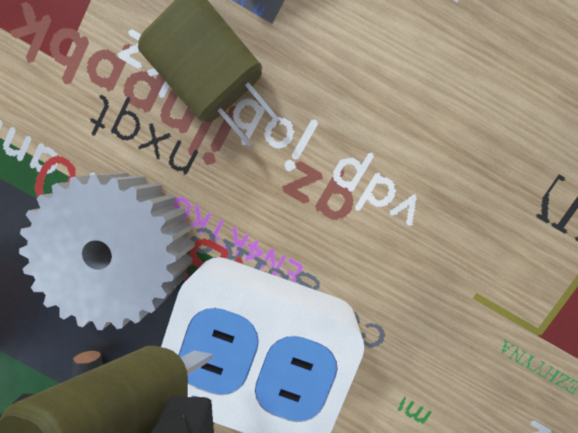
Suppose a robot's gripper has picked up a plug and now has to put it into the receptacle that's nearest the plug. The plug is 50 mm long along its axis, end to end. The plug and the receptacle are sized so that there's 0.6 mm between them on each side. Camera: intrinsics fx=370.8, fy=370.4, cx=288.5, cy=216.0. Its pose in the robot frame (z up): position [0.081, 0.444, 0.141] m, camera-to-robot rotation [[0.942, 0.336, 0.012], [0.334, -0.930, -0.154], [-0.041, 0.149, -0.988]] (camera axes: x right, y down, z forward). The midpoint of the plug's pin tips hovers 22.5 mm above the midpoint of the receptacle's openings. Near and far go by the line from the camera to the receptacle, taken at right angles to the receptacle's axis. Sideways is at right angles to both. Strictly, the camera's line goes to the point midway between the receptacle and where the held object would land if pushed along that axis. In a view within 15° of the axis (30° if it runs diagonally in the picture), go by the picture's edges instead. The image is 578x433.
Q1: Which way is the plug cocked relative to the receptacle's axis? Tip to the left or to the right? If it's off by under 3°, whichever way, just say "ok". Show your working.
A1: Tip at (203, 376)
20 mm back along its center line: (153, 410)
If it were straight, that would be at (180, 427)
The difference has a component of 31.2 px to the left
At about 4.33 px/mm, that's 31.2 / 4.33 = 7.2 mm
Its rear end leans asin(7.2 / 20) = 21° that way, so its tip points to the right
=> right

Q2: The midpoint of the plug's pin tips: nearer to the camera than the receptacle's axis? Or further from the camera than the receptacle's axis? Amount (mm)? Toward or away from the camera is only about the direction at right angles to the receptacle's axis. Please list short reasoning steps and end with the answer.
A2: Tip at (203, 376), receptacle at (217, 352)
Gap along the axis ≈ 22.5 mm
Pushed straight in, it lands at (221, 339)
Its miss has a component of 13.8 px nearer to the camera
Scale that way ≈ 2.69 px/mm
Offset = 13.8 / 2.69 = 5.1 mm
=> nearer, 5.1 mm

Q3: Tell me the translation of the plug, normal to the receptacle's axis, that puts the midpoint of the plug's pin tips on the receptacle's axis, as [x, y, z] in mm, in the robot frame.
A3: [0.4, -5.2, 0.0]

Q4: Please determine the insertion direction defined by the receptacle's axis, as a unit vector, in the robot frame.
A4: [0.00, 0.00, -1.00]

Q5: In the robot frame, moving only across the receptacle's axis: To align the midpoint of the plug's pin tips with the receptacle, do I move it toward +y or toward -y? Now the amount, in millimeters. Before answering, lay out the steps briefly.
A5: Move to the right ≈ 0.8 mm, along [1.00, -0.09, 0.00]
Move further from the camera ≈ 5.1 mm, along [-0.09, -1.00, 0.00]
y: 0.8 × -0.09 + 5.1 × -1.0 = -5.2 mm
=> -y, 5.2 mm

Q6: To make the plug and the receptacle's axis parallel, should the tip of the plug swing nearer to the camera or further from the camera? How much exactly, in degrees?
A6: 0°

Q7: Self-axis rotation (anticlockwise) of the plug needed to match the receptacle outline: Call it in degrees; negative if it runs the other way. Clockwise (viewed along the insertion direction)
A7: -20

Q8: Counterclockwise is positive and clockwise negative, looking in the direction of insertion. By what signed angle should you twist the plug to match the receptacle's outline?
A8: -20°
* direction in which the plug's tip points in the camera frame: [0.36, 0.02, 0.93]
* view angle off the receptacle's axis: 31°
